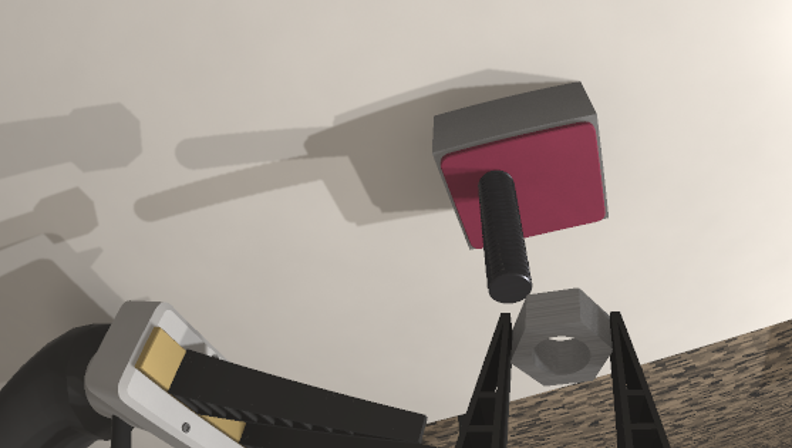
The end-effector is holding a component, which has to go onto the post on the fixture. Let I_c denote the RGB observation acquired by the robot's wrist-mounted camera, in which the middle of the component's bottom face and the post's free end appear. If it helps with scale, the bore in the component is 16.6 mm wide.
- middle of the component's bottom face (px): (560, 321)
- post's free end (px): (510, 290)
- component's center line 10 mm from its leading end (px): (561, 346)
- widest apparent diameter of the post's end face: 42 px
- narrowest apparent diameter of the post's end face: 28 px
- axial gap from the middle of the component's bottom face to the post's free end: 25 mm
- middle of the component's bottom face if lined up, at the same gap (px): (519, 349)
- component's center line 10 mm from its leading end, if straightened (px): (566, 348)
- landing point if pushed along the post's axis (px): (547, 262)
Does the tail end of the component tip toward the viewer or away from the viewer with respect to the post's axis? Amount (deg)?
toward, 7 deg
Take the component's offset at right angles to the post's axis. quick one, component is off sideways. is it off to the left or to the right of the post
to the right
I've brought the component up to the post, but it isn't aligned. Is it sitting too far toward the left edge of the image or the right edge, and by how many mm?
The right edge, 14 mm
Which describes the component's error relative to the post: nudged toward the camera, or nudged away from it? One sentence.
It's nudged toward the camera.
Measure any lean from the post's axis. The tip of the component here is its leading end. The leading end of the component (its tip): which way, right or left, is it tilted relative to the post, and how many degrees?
Right, 9°
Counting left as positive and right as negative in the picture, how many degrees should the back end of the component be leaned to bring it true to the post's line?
-9°
